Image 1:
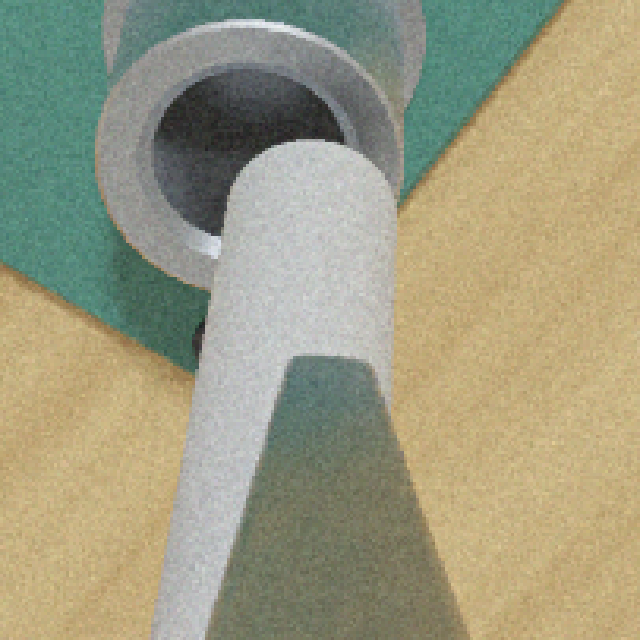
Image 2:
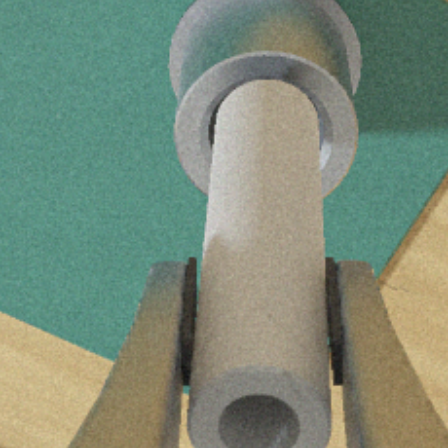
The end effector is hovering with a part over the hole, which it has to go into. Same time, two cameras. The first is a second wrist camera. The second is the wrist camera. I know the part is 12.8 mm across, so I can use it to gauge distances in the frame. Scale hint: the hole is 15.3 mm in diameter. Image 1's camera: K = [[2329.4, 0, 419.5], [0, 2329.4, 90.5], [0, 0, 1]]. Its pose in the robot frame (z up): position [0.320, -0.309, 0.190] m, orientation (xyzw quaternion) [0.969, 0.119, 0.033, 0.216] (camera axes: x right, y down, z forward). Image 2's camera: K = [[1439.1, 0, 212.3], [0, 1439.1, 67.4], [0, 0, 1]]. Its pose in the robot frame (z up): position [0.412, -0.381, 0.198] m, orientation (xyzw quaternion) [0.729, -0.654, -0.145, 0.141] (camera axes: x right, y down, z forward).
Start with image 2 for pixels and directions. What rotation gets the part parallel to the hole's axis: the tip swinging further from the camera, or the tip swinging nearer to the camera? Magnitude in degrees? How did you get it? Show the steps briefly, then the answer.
If it were straight, the part would be seen about 26° from end-on
It's seen about 27° from end-on
Its rear end leans 27 - 26 = 1° further from the camera, so its tip points nearer to the camera
Final answer: further, 1 degree
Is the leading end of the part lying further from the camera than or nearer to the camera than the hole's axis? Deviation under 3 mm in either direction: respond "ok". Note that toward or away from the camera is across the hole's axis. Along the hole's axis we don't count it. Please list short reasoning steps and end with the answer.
Image 2: tip at (267, 125), hole at (266, 137)
Image 1: tip at (311, 217), hole at (249, 164)
Let g be the gap along the axis, d the offset away from image 2's camera, and s the offset to the right in image 2
s ≈ 0.2 mm
In image 2 it looks -1.4 mm out along the axis: 0.44 g + 0.9 d = -1.4
In image 1 it looks 5.1 mm across the axis (right is positive): -1.0 d + 0.02 s = 5.1
Solving: g = 7.2 mm, d = -5.1 mm
Final answer: nearer
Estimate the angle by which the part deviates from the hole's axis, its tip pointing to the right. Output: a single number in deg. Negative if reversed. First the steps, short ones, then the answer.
Tip at (267, 125)
50 mm back along its center line: (260, 367)
If it were straight, that would be at (271, 358)
The difference has a component of 11.3 px to the left
At about 10.76 px/mm, that's 11.3 / 10.76 = 1.1 mm
Its rear end leans asin(1.1 / 50) = 1° that way, so its tip points to the right
Final answer: 1
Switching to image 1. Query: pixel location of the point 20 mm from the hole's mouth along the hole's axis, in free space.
(233, 294)
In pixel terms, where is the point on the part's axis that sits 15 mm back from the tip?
(301, 316)
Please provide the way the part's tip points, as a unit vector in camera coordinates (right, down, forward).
[0.00, -0.41, 0.91]
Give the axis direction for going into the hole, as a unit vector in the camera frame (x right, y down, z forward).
[-0.01, -0.43, 0.90]
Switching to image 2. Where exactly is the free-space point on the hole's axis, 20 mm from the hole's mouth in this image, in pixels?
(267, 211)
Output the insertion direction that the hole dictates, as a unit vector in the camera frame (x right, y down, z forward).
[0.03, -0.40, 0.92]
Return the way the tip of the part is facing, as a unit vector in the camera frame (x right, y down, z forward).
[0.05, -0.41, 0.91]
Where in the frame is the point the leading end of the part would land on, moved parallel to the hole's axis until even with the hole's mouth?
(266, 101)
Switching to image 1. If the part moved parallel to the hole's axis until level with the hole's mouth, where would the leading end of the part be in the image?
(314, 172)
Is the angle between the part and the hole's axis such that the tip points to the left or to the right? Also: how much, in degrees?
right, 1 degree
